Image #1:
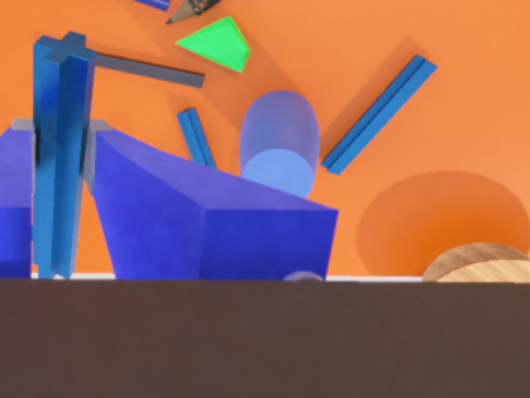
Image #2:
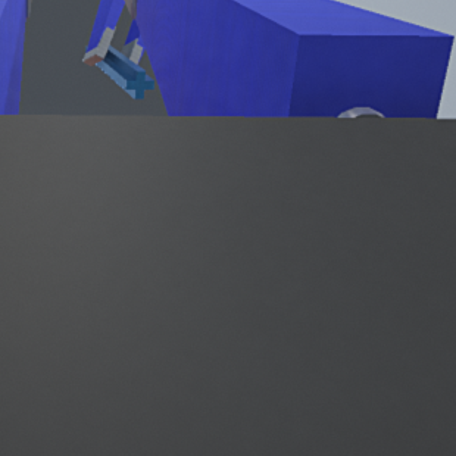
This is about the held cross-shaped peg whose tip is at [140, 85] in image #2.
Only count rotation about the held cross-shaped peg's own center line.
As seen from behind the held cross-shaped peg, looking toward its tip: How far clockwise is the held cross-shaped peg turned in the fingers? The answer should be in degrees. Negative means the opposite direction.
29

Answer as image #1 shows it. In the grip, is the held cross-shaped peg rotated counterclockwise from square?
no

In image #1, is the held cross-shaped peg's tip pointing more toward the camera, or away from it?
away

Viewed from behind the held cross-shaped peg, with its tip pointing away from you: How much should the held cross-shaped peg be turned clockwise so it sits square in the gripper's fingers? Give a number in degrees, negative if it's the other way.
-29
